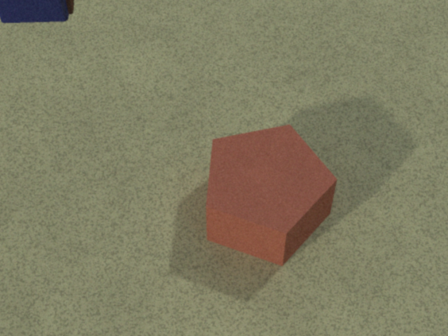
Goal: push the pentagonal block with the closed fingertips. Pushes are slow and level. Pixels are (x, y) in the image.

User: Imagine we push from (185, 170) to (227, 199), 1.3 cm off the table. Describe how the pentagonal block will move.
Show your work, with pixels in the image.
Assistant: In the image, it goes mostly right.
The center of mass is at (265, 192). Projected to the push's height, it's at (264, 196).
The push's line passes below the center of mass.
Pushing right, below the center of mass, turns it counterclockwise.
Answer: It slides, and turns counterclockwise by about 10° (seen from above).
